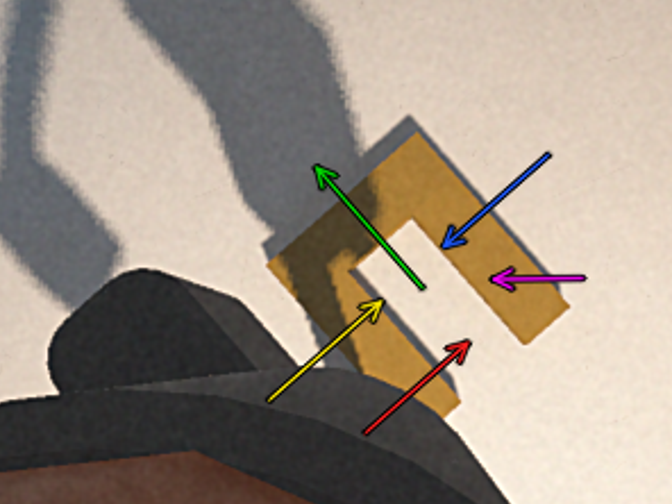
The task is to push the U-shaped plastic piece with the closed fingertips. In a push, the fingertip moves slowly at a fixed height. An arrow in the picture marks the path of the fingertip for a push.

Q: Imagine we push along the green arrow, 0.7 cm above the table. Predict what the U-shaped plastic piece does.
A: It slides along with almost no turn.
